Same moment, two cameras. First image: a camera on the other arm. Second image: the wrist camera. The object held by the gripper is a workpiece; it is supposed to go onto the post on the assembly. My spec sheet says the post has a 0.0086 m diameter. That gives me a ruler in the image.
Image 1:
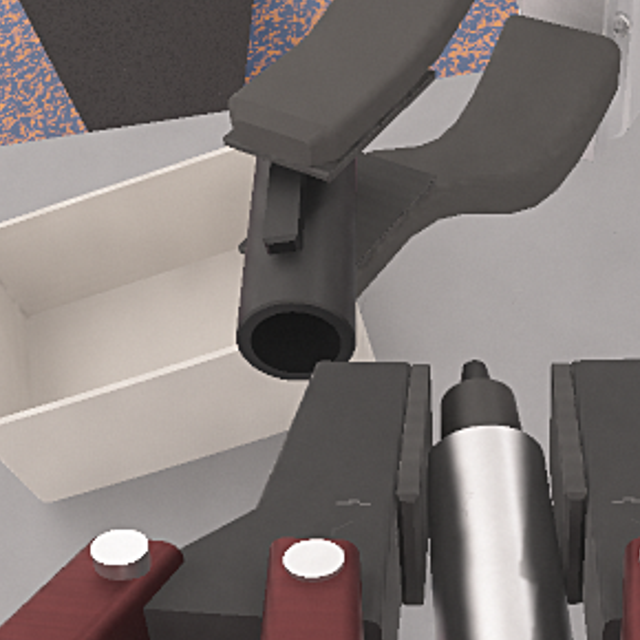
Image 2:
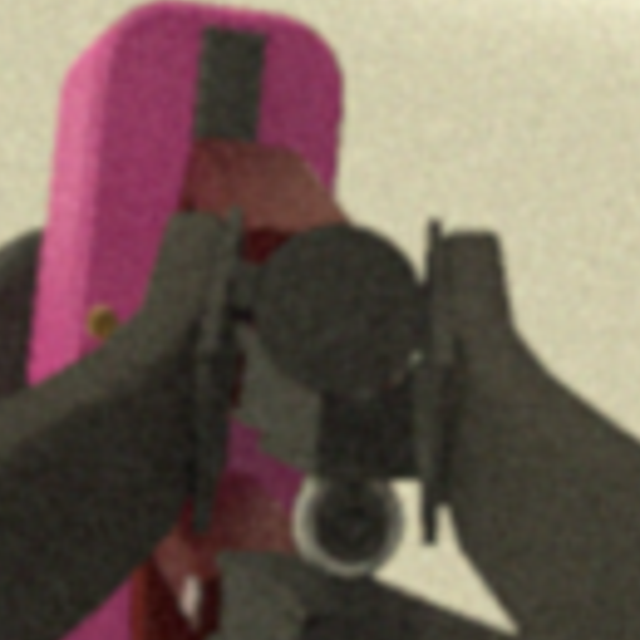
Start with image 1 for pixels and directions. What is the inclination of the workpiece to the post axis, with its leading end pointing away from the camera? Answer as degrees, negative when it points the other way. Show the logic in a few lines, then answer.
Leading end at [295, 343]
20 mm back along its center line: [302, 222]
If it were straight, that would be at [302, 226]
The difference has a component of 4.7 px towards the camera
At about 6.44 px/mm, that's 4.7 / 6.44 = 0.7 mm
Its back end leans asin(0.7 / 20) = 2° that way, so its leading end points away from the camera
Answer: 2

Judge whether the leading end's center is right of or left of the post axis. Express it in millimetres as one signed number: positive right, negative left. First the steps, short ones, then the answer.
Leading end at [295, 343], post at [474, 368]
Gap along the axis ≈ 3.2 mm
Pushed straight on, it lands at [294, 364]
Its miss has a component of 179.7 px left
Scale that way ≈ 9.47 px/mm
Offset = 179.7 / 9.47 = 19.0 mm
Answer: -19.0

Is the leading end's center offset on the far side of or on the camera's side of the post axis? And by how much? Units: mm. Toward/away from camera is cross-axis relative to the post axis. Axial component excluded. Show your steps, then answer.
Leading end at [295, 343], post at [474, 368]
Gap along the axis ≈ 3.2 mm
Pushed straight on, it lands at [294, 364]
Its miss has a component of 7.4 px towards the camera
Scale that way ≈ 6.51 px/mm
Offset = 7.4 / 6.51 = 1.1 mm
Answer: camera's side, 1.1 mm

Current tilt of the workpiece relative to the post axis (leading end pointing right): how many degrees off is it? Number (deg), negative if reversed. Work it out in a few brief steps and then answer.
Leading end at [295, 343]
20 mm back along its center line: [302, 222]
If it were straight, that would be at [302, 226]
The difference has a component of 0.3 px right
At about 8.25 px/mm, that's 0.3 / 8.25 = 0.0 mm
Its back end leans asin(0.0 / 20) = 0° that way
Answer: 0
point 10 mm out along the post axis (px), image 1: [467, 304]
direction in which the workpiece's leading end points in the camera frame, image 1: [0.07, 0.55, -0.83]
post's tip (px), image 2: [352, 530]
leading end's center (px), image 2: [349, 334]
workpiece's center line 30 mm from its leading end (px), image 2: [342, 314]
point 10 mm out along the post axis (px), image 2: [355, 538]
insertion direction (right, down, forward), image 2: [-0.06, 0.16, 0.99]
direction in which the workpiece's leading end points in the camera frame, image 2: [-0.02, 0.16, 0.99]
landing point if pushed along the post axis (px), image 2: [349, 336]

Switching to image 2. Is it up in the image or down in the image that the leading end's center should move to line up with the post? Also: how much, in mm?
down, 19.0 mm

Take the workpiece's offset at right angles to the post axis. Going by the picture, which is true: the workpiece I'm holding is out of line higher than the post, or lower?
higher
